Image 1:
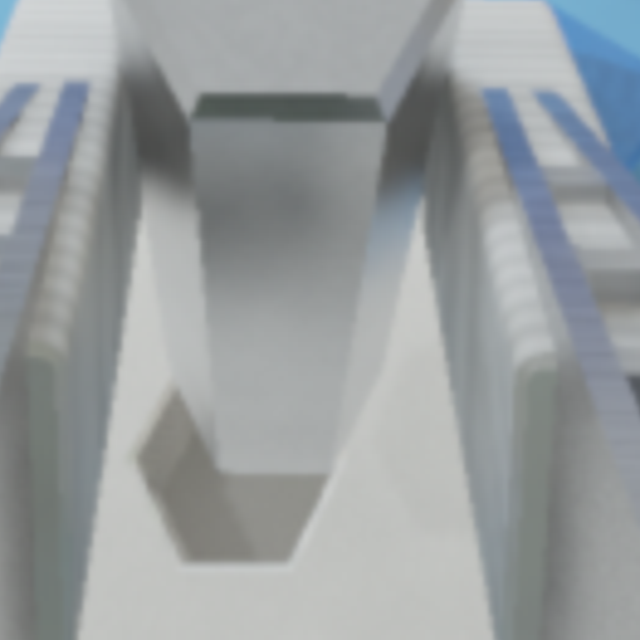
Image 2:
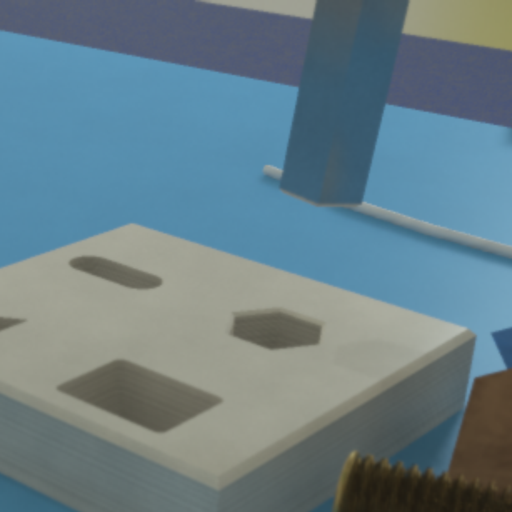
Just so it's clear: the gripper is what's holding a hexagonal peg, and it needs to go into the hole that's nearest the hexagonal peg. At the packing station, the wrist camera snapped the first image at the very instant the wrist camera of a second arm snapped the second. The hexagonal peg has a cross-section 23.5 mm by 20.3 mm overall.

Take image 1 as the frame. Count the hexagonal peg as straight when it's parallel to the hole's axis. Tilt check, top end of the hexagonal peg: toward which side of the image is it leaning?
Right

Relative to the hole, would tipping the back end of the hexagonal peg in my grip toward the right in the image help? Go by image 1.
No

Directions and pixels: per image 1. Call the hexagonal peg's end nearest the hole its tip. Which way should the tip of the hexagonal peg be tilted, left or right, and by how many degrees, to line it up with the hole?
Right, 6.1 degrees

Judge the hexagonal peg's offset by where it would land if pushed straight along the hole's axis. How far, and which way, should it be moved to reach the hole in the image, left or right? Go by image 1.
9.0 mm left

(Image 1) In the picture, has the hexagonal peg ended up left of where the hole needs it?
No

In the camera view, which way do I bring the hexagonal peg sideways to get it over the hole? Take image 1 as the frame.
To the left
